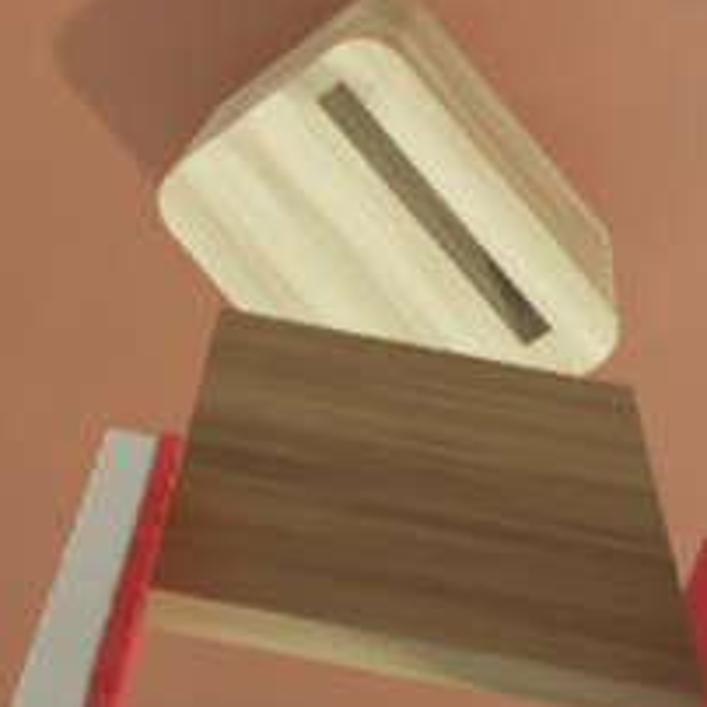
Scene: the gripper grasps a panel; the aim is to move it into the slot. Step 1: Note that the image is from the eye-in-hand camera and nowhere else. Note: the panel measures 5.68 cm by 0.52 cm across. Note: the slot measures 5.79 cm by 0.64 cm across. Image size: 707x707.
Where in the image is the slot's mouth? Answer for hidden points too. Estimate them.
(435, 215)
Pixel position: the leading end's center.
(422, 360)
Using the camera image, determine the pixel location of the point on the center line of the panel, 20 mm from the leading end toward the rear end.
(422, 476)
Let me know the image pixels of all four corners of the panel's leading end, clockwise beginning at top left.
(220, 305), (632, 385), (621, 415), (214, 336)
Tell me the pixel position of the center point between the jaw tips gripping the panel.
(423, 553)
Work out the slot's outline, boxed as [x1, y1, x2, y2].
[314, 79, 553, 347]
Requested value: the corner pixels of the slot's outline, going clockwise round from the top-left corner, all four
(314, 100), (342, 79), (553, 329), (524, 347)
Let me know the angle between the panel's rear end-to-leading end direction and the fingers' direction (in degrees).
0
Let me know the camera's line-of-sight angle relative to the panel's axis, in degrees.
40
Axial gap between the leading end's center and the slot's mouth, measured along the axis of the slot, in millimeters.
44 mm
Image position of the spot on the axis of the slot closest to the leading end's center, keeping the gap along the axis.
(404, 369)
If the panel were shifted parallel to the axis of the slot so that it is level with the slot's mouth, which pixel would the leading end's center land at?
(449, 208)
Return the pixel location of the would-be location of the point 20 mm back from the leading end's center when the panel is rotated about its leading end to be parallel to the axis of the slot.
(404, 460)
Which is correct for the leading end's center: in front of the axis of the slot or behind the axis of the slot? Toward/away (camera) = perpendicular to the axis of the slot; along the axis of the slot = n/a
in front
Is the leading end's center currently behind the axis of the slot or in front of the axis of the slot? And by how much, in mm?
2 mm in front
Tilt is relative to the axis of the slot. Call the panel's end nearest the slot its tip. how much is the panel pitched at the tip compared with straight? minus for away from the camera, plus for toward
+5°
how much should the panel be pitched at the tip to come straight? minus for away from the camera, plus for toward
-5°
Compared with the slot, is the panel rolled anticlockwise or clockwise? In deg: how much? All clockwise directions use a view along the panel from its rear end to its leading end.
38° anticlockwise
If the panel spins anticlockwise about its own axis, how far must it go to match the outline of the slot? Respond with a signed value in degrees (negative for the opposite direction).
-38
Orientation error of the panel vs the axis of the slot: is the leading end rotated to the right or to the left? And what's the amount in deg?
7° left
